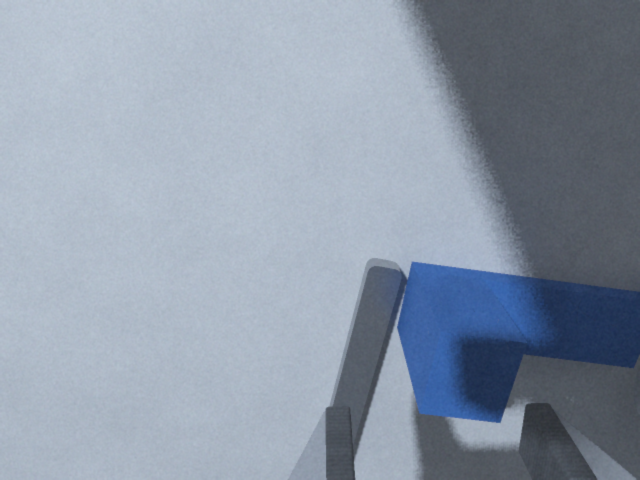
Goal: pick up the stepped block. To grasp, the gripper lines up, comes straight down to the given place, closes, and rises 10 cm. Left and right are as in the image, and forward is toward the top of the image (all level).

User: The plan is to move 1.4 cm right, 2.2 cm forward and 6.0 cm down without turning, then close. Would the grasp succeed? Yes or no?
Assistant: No

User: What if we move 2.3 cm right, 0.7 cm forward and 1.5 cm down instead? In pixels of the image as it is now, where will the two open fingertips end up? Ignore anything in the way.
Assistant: (413, 383) and (574, 381)

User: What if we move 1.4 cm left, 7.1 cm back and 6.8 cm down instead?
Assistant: (313, 444) and (422, 442)
